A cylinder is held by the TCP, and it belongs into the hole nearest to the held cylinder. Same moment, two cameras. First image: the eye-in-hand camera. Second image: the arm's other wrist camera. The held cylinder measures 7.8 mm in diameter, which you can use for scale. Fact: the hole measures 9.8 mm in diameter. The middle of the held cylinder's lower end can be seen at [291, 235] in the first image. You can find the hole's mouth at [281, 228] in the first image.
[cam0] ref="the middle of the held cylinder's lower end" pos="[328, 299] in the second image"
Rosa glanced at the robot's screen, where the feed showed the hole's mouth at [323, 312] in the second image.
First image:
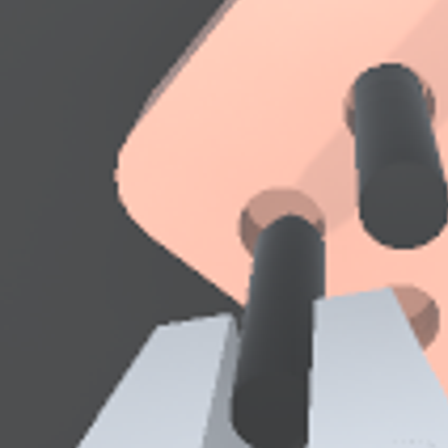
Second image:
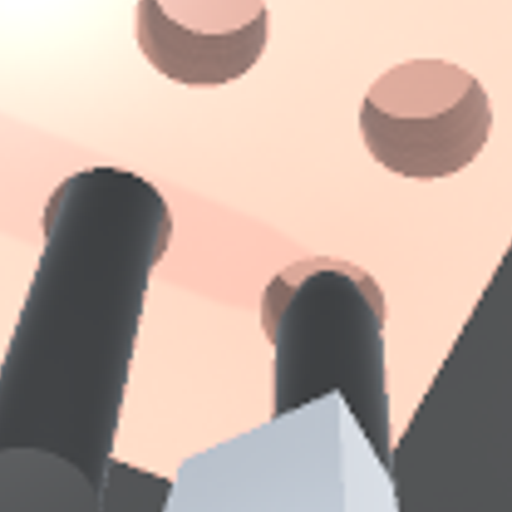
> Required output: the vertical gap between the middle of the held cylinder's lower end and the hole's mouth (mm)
0.2

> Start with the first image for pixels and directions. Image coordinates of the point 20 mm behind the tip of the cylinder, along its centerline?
[285, 315]

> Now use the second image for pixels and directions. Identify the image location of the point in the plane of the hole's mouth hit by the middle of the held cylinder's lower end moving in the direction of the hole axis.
[328, 298]

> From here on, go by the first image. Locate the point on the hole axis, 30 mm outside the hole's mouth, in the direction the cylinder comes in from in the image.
[268, 357]

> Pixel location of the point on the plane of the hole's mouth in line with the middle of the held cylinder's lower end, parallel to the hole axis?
[291, 234]

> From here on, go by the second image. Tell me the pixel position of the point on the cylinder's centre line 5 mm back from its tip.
[329, 339]

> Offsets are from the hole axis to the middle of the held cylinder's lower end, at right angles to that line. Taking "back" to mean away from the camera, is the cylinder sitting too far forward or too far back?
too far forward

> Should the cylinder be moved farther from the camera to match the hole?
Yes

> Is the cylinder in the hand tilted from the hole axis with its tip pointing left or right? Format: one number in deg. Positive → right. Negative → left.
0

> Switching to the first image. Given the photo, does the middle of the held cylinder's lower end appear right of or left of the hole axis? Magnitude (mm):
1.2 mm right
